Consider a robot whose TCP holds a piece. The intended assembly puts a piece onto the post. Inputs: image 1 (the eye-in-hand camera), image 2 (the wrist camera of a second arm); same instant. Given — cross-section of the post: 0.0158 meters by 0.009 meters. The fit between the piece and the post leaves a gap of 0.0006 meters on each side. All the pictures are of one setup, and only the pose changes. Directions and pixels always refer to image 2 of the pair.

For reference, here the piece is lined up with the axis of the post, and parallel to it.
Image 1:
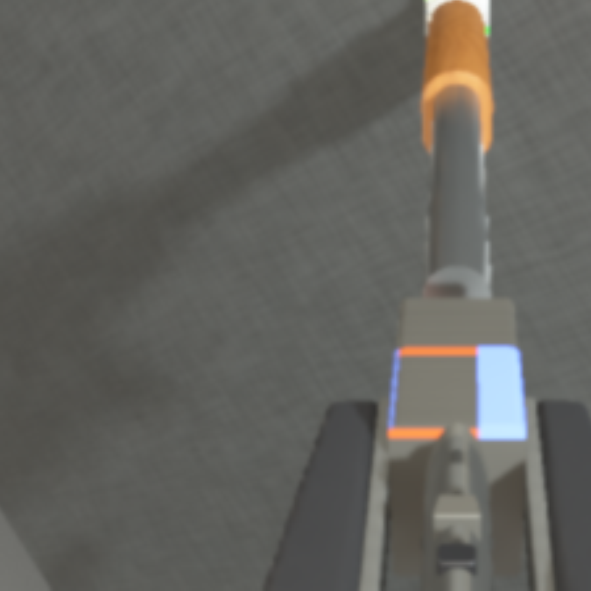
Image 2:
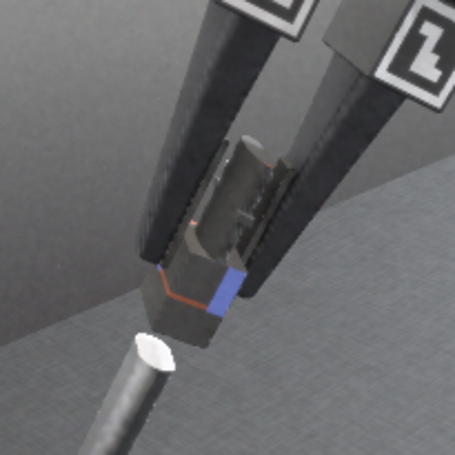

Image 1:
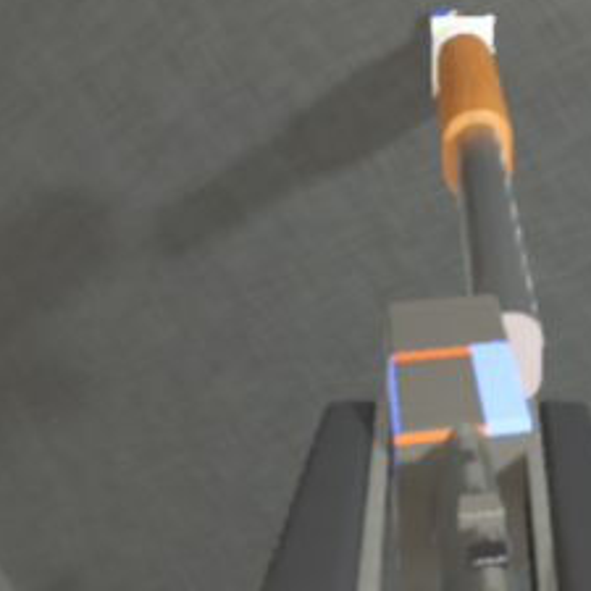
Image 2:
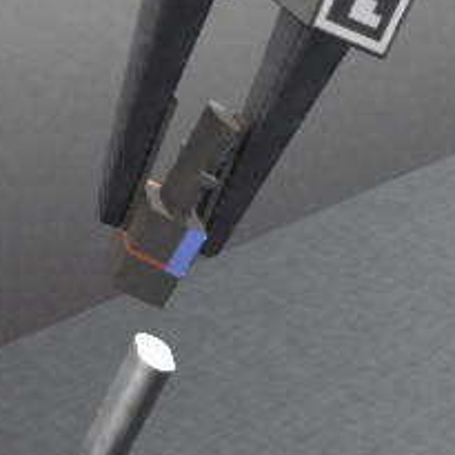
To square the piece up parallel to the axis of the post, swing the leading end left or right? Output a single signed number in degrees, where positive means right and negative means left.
4
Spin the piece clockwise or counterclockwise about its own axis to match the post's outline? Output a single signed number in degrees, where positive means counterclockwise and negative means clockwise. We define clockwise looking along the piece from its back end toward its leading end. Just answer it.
0
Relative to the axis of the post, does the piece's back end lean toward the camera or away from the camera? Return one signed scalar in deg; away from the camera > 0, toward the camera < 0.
1
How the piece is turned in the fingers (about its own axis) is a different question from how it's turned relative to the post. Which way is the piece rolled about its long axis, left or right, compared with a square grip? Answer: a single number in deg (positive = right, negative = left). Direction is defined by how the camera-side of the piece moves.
0
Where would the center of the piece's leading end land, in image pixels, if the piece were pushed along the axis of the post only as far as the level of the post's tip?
[111, 319]

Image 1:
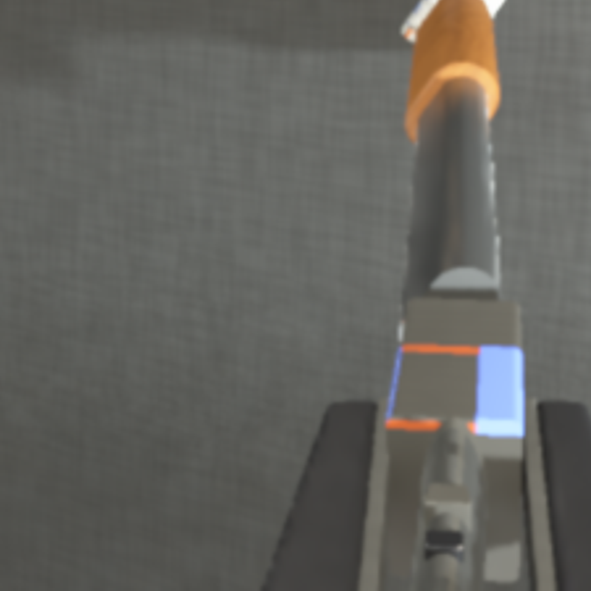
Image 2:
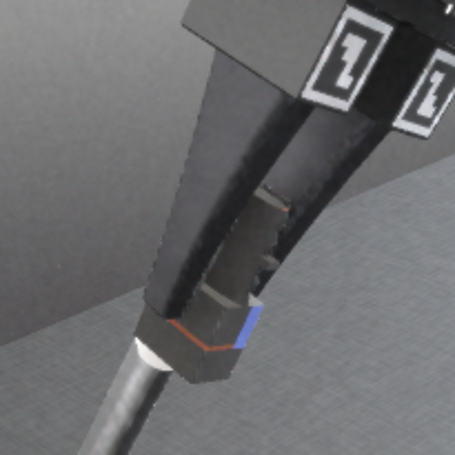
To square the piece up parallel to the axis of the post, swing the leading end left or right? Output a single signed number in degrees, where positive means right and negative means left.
-4
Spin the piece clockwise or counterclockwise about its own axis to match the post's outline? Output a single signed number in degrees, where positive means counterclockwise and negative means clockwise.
-35
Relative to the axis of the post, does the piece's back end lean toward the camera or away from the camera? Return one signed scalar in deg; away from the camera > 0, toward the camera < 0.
-1
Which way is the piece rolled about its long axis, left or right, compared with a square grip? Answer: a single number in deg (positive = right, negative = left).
0
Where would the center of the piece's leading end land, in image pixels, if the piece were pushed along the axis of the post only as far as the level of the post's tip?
[175, 366]

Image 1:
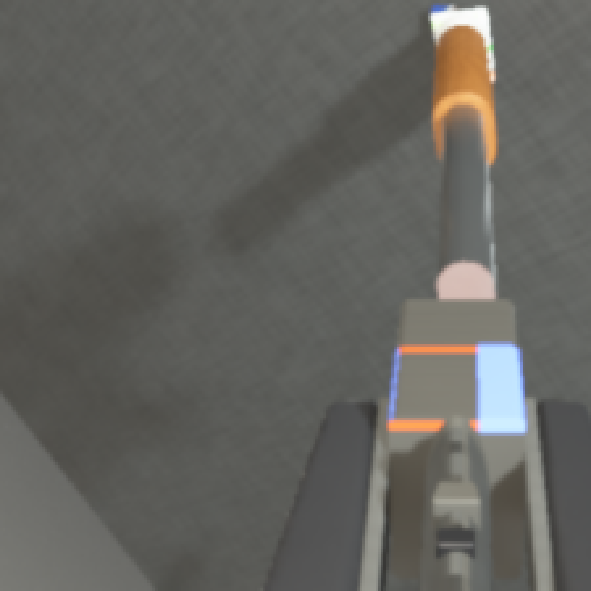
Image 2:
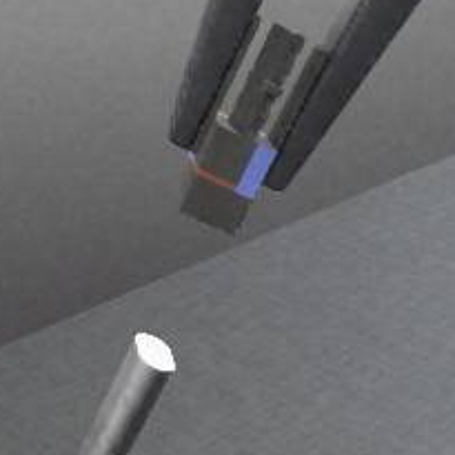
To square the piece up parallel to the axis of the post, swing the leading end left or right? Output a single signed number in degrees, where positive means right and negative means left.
-1
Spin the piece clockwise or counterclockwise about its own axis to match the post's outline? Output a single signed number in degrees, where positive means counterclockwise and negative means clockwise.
7
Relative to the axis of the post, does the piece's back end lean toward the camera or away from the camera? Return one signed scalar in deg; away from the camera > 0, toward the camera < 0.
3
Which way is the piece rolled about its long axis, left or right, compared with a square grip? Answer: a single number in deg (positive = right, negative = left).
0
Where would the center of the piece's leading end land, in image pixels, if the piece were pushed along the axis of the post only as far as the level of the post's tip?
[147, 323]

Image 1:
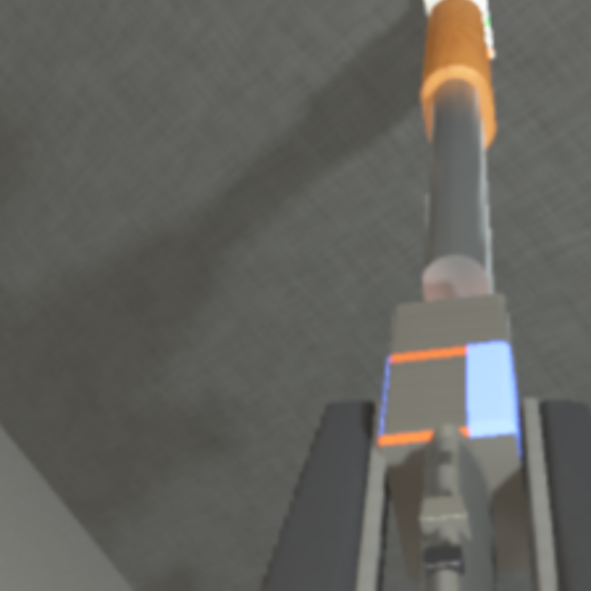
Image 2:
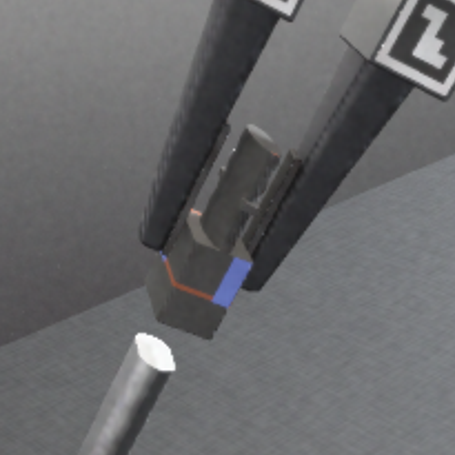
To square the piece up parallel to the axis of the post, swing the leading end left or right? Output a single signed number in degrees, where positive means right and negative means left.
0
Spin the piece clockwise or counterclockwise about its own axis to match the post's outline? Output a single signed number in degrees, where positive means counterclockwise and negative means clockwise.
0
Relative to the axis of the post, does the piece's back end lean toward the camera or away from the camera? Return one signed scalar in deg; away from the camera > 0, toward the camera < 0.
0
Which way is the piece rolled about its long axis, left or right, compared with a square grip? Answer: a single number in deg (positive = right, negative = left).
8
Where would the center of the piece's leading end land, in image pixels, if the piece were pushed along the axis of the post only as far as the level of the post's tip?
[155, 352]

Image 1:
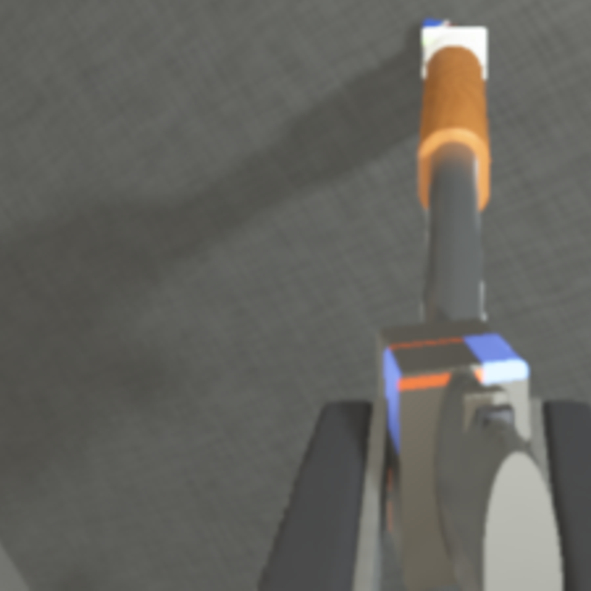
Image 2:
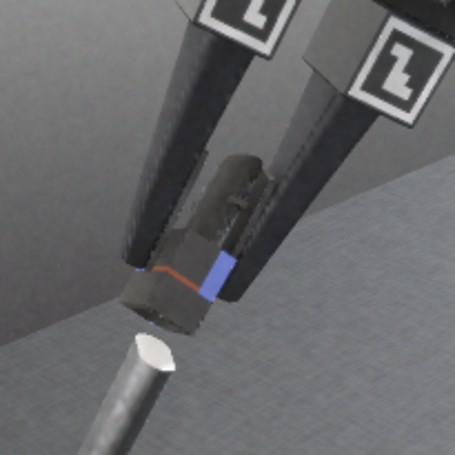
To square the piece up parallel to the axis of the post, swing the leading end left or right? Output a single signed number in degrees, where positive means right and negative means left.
2
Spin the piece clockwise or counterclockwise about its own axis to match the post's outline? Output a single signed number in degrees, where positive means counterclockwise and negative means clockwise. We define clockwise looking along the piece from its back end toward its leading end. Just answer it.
0
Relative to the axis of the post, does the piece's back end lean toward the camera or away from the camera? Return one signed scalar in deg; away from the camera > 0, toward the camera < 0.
29
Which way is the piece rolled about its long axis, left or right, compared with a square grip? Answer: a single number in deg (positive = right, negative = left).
3
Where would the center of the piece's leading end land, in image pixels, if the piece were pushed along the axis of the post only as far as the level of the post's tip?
[144, 339]
